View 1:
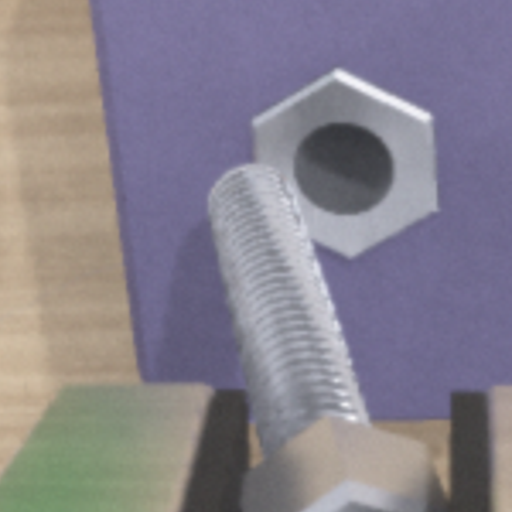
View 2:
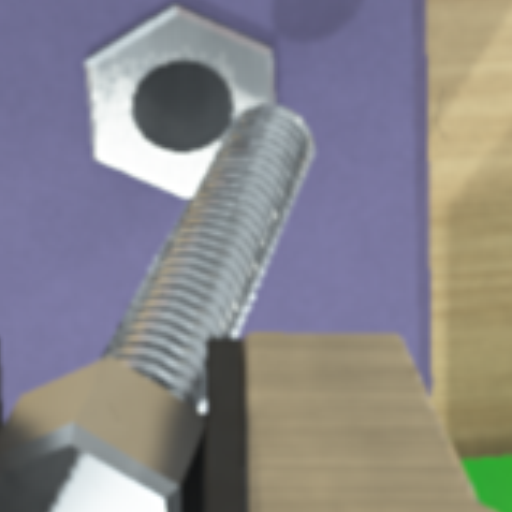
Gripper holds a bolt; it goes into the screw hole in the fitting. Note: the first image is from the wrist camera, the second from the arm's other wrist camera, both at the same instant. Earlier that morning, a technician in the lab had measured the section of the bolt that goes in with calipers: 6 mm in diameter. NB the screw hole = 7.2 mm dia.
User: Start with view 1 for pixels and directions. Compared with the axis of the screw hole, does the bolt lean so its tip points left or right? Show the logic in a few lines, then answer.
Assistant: Tip at [250, 201]
30 mm back along its center line: [322, 459]
If it were straight, that would be at [152, 468]
The difference has a component of 159.8 px right
At about 19.64 px/mm, that's 159.8 / 19.64 = 8.1 mm
Its back end leans asin(8.1 / 30) = 16° that way, so its tip points left
So: left

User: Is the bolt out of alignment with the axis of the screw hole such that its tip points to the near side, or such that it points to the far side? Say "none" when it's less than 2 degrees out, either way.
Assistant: far side

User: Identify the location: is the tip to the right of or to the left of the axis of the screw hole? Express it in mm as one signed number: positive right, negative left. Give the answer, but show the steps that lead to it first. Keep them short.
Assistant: Tip at [250, 201], screw hole at [343, 169]
Gap along the axis ≈ 5.4 mm
Pushed straight in, it lands at [262, 167]
Its miss has a component of 77.9 px left
Scale that way ≈ 14.16 px/mm
Offset = 77.9 / 14.16 = 5.5 mm
So: -5.5
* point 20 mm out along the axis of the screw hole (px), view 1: [306, 315]
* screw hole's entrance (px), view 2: [182, 107]
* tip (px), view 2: [271, 141]
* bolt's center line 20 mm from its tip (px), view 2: [193, 300]
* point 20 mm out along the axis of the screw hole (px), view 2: [189, 257]
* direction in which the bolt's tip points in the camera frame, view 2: [0.25, -0.31, 0.92]
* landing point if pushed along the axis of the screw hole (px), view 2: [265, 106]

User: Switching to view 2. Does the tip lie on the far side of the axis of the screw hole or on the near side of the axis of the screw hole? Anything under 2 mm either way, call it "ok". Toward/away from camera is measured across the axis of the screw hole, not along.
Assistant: ok
